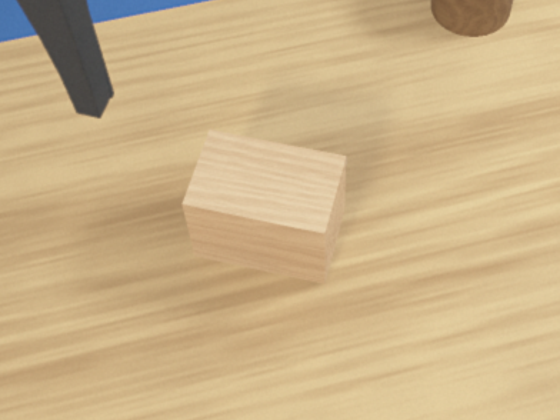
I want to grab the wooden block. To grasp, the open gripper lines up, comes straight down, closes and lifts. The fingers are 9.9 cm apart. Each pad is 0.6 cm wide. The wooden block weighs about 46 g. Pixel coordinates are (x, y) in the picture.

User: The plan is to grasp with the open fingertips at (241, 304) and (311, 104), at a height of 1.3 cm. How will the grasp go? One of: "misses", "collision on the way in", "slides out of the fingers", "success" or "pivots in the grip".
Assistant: success
